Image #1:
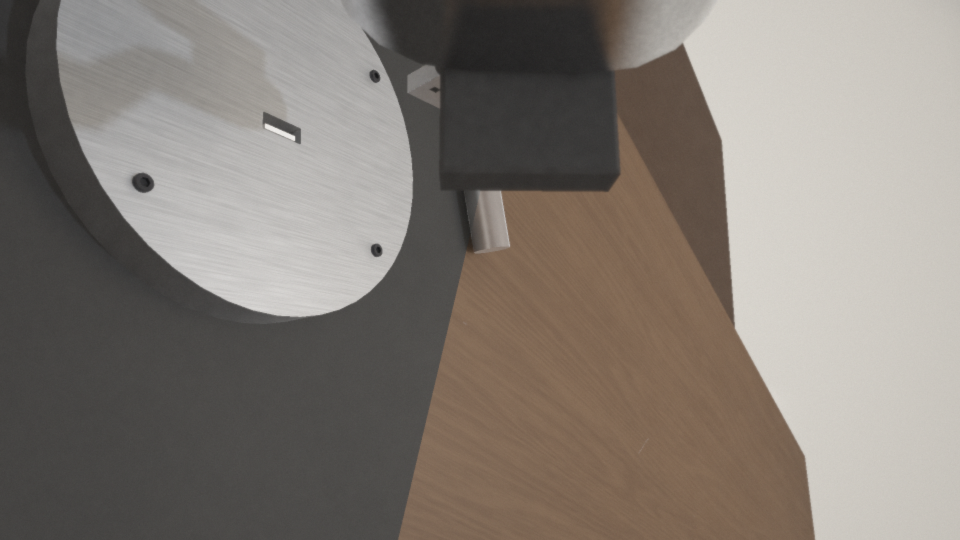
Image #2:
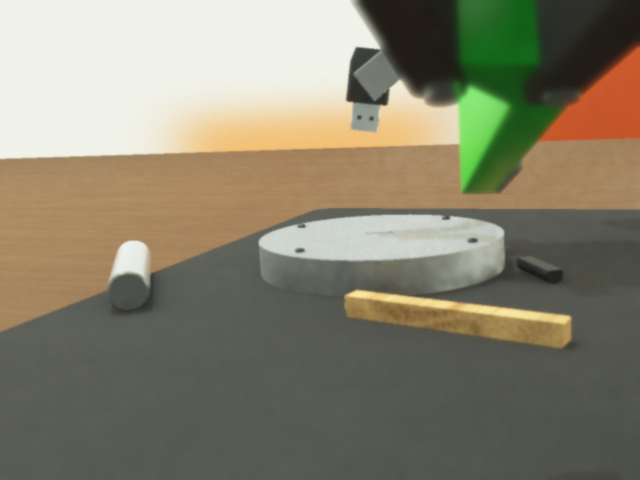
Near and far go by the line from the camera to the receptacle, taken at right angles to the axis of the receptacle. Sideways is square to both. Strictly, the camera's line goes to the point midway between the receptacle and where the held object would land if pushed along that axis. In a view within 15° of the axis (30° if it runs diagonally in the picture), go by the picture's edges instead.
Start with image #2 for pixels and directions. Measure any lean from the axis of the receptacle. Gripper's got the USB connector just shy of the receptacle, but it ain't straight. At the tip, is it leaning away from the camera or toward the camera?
Toward
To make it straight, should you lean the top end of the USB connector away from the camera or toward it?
toward
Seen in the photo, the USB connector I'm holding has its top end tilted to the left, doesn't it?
No
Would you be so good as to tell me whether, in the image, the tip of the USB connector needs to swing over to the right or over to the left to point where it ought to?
It needs to swing 9° over to the right.
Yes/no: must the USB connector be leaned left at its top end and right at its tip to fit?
yes
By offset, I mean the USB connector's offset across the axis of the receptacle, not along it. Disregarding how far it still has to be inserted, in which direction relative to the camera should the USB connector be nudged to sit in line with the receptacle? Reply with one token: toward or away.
toward
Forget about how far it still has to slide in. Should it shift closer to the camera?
Yes
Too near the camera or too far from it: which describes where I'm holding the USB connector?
Too far from it.
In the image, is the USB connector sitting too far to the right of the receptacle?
No
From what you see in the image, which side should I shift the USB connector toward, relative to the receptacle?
The right
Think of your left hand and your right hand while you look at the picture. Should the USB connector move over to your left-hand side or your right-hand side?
It should move over to the right-hand side.
